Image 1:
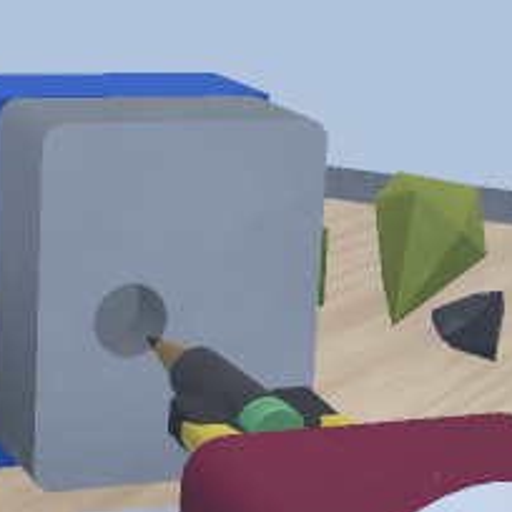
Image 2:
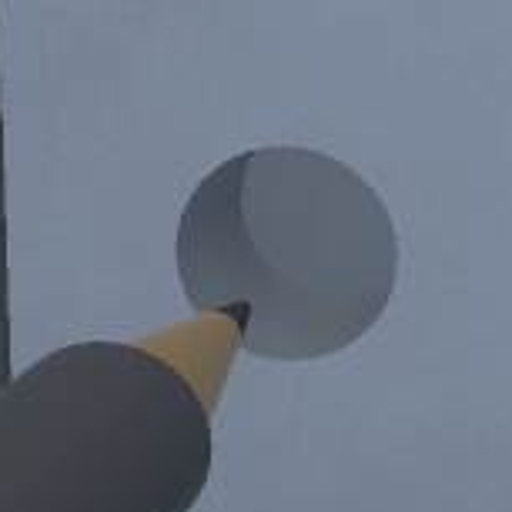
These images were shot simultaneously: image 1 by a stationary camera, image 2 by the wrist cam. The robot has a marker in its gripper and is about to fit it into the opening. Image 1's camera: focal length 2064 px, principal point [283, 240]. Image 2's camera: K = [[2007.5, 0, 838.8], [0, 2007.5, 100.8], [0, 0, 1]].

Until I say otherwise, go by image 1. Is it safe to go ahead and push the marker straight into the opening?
Yes. It's lined up and straight, so guide it straight in.
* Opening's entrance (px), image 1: [130, 320]
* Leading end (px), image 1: [150, 339]
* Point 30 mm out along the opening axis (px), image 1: [169, 350]
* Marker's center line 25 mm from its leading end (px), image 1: [183, 364]
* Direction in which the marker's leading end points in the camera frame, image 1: [-0.39, -0.22, 0.89]
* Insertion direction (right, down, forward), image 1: [-0.40, -0.22, 0.89]
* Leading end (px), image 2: [243, 308]
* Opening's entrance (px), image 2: [286, 254]
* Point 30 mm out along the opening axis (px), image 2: [193, 345]
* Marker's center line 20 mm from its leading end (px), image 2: [171, 378]
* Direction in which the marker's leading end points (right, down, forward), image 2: [-0.02, -0.17, 0.99]
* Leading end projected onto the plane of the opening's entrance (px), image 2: [288, 263]
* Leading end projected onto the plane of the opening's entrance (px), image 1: [130, 324]
